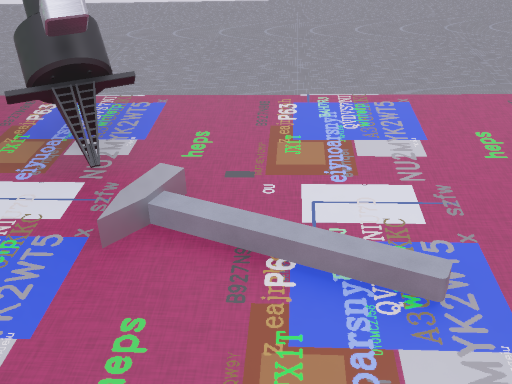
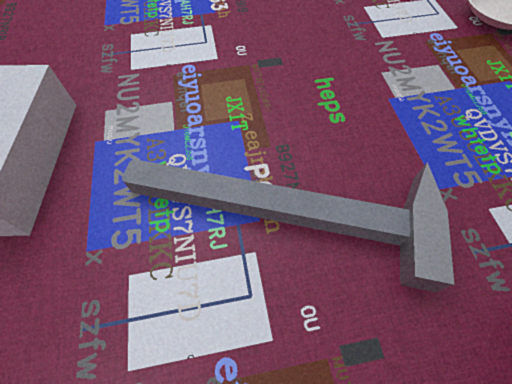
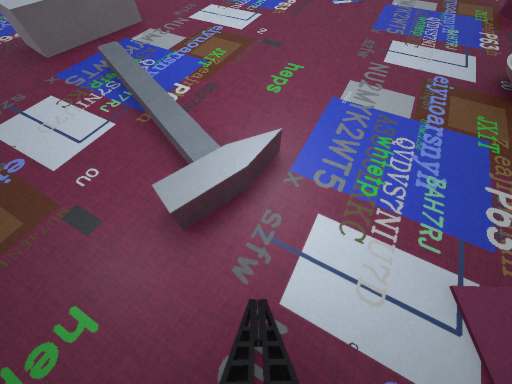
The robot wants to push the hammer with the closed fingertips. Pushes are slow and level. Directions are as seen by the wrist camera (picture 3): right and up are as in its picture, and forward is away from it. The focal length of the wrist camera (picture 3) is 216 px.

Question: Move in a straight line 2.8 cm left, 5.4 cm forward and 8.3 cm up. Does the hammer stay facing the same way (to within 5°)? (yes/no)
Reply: no

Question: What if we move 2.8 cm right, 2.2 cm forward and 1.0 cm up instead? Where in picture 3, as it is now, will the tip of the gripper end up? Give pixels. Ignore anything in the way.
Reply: (303, 268)

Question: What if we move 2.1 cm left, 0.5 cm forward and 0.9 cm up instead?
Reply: (218, 280)

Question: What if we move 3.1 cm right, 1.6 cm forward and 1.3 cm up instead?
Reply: (311, 265)
